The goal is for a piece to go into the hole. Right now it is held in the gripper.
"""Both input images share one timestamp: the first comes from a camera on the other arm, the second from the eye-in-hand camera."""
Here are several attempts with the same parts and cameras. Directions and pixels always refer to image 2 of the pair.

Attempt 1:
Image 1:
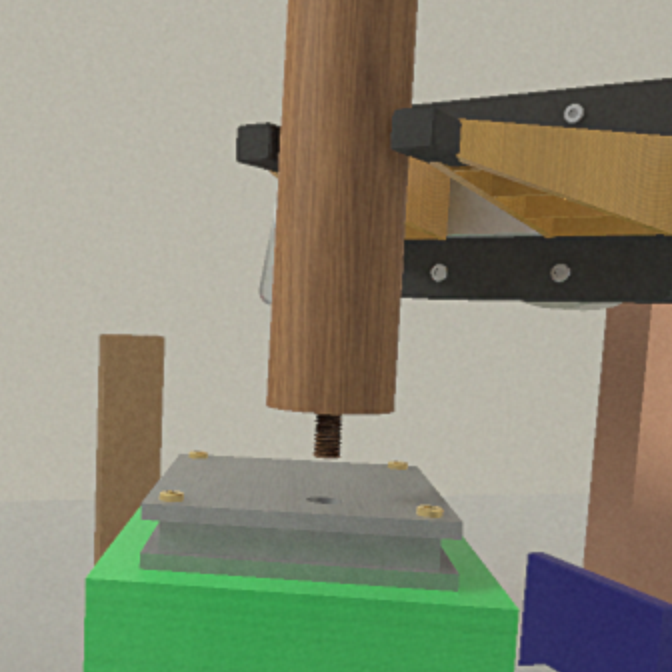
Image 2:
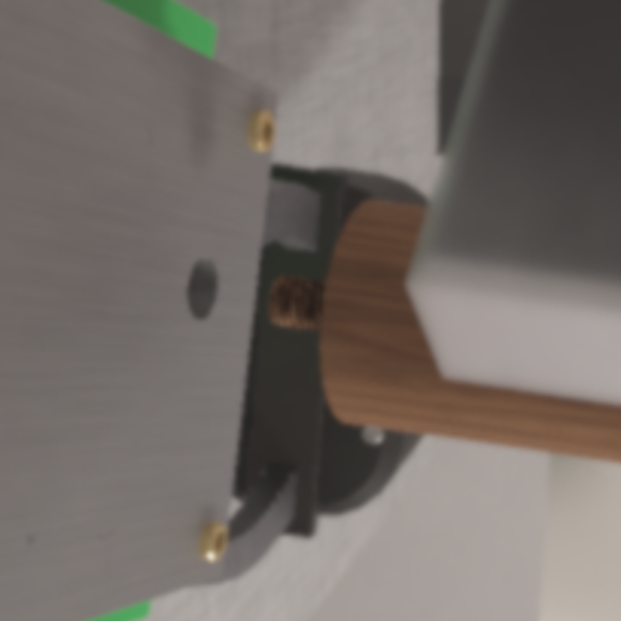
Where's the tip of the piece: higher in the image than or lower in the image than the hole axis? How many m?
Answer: 0.0000 m
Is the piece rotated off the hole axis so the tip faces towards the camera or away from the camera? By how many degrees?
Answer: 0°
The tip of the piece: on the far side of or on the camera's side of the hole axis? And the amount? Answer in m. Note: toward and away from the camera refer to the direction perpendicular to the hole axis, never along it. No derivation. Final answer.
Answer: 0.0000 m
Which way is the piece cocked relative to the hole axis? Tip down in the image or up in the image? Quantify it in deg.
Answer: 0°
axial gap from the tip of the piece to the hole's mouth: 0.0092 m

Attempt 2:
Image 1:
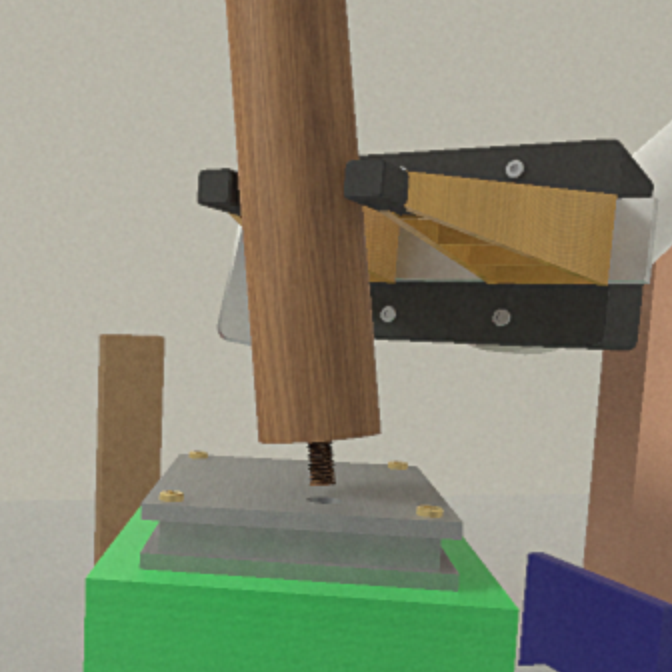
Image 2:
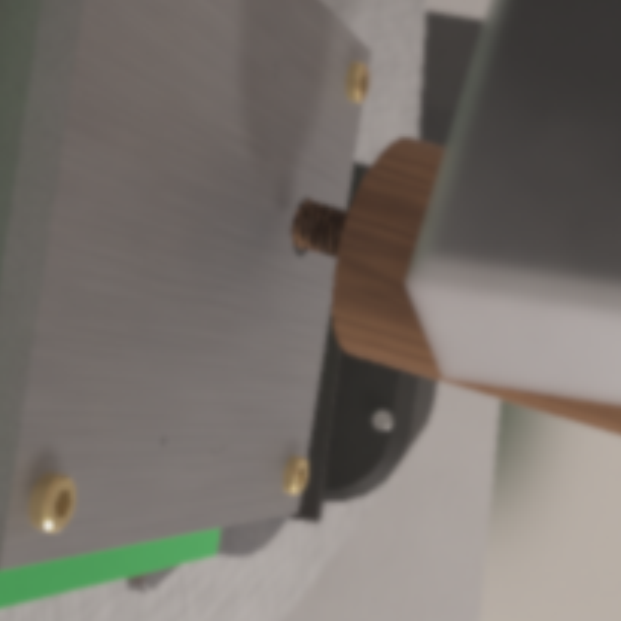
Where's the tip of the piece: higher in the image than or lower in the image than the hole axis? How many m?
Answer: higher, 0.0004 m
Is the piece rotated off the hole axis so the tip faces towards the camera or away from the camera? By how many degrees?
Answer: away, 4°
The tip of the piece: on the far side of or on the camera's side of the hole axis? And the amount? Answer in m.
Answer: camera's side, 0.0066 m
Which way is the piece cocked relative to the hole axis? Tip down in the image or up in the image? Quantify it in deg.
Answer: up, 7°
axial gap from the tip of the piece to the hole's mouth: 0.0022 m
